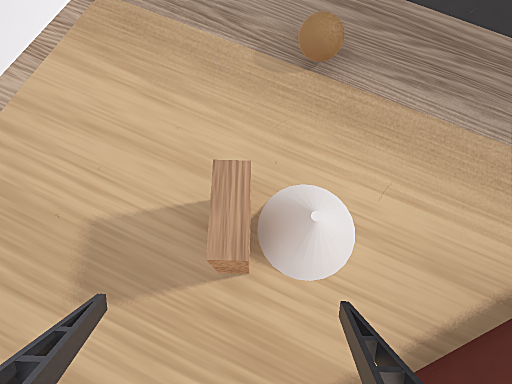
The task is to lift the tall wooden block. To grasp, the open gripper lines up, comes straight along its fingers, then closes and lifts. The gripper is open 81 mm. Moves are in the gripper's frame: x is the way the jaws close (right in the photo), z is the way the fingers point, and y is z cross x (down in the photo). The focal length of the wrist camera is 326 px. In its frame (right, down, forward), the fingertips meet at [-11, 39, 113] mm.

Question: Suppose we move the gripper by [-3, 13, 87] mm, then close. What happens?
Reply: It's held firmly, and lifts cleanly.

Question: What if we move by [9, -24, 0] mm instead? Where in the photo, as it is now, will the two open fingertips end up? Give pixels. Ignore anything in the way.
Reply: [128, 237] and [375, 245]

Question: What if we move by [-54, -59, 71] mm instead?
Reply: [53, 114] and [212, 119]
